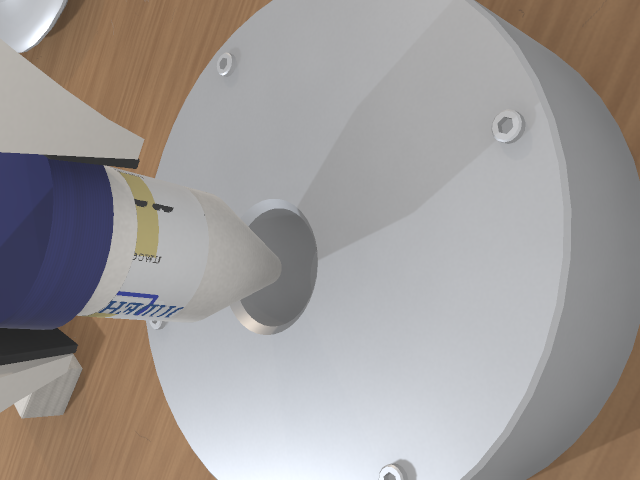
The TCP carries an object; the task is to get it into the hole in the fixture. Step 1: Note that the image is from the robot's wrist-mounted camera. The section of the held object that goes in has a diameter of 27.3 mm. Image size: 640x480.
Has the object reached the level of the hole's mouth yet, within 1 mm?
yes
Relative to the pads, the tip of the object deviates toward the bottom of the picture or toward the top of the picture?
down
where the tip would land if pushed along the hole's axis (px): (271, 269)
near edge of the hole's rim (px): (310, 270)
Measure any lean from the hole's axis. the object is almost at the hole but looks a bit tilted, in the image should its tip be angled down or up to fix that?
its tip should be angled up.
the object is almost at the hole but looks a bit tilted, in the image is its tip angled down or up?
its tip is angled down.
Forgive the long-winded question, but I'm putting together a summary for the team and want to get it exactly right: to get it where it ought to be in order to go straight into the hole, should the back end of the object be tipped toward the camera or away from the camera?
Away
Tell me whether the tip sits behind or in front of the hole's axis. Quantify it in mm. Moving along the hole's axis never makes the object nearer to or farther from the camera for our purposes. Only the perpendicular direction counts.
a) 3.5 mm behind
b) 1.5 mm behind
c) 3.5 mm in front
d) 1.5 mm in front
d
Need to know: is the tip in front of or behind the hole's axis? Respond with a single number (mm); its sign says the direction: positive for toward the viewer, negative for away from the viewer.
1.5
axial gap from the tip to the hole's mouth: 0.5 mm
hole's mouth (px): (267, 266)
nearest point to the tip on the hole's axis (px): (266, 266)
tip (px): (270, 269)
